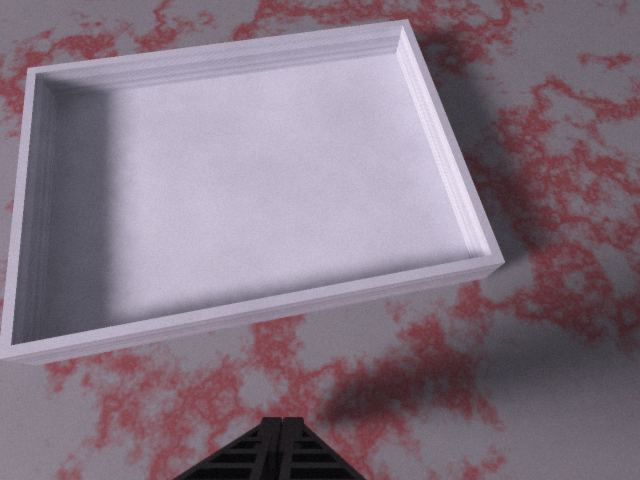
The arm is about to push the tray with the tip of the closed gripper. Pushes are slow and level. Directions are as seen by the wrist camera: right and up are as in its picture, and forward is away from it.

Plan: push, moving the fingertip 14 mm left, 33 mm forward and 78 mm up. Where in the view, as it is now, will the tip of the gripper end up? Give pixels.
[255, 214]

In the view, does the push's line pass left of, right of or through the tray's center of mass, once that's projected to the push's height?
Through it

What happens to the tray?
It slides along with almost no turn.
